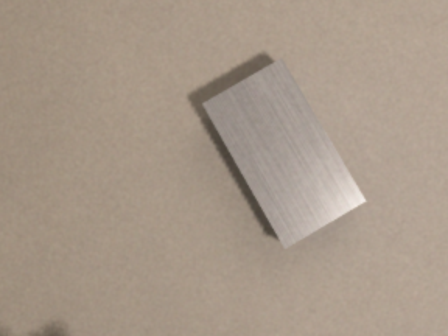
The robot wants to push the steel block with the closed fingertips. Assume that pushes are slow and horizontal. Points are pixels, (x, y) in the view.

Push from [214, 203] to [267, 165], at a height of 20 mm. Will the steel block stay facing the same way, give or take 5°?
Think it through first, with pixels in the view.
In the view, it goes mostly right.
The center of mass is at [284, 153].
The push's line passes through the center of mass.
Pushing right, through the center of mass, slides it with almost no turn.
Answer: Yes
